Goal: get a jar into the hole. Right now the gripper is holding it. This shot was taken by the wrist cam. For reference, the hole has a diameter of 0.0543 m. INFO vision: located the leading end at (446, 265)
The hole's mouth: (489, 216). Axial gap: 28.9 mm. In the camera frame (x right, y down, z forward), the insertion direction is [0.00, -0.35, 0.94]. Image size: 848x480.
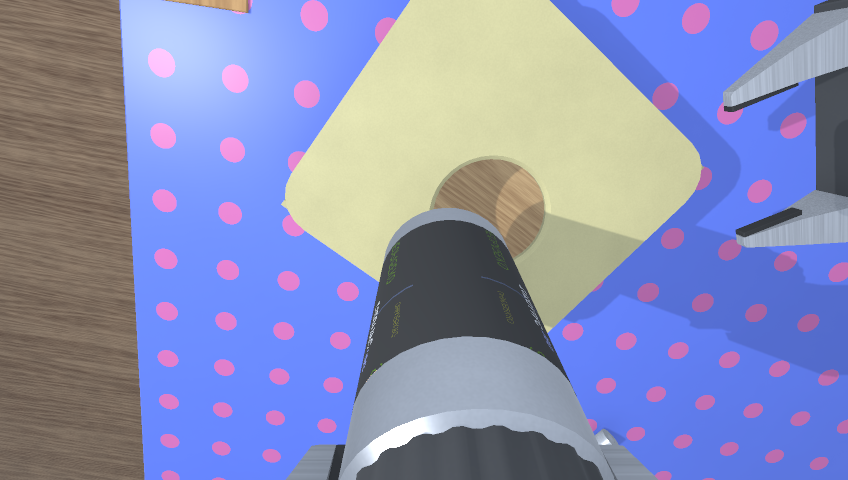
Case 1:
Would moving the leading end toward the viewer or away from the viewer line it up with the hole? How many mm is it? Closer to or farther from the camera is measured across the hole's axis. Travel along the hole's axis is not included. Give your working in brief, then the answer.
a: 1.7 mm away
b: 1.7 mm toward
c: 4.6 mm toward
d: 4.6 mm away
Leading end at (446, 265), hole at (489, 216)
Gap along the axis ≈ 28.9 mm
Pushed straight in, it lands at (443, 240)
Its miss has a component of 8.9 px away from the viewer
Scale that way ≈ 1.94 px/mm
Offset = 8.9 / 1.94 = 4.6 mm
Answer: c

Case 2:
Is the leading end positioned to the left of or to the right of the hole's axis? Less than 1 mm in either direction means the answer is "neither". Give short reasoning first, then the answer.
Leading end at (446, 265), hole at (489, 216)
Gap along the axis ≈ 28.9 mm
Pushed straight in, it lands at (443, 240)
Its miss has a component of 51.9 px to the left
Scale that way ≈ 2.08 px/mm
Offset = 51.9 / 2.08 = 25.0 mm
Answer: Left

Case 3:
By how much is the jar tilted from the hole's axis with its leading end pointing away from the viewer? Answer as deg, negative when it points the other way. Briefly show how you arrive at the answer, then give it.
If it were straight, the jar would be seen about 24° from end-on
It's seen about 27° from end-on
Its rear end leans 27 - 24 = 3° away from the viewer, so its leading end points toward the viewer
Answer: -3

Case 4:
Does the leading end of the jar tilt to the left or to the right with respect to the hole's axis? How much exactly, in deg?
Right, 1°
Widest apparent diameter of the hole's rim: 115 px
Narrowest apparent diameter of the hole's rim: 106 px
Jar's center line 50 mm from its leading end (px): (454, 339)
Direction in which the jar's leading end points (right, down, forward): [0.00, -0.40, 0.92]
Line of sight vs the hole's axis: 20°
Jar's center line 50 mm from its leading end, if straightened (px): (455, 332)
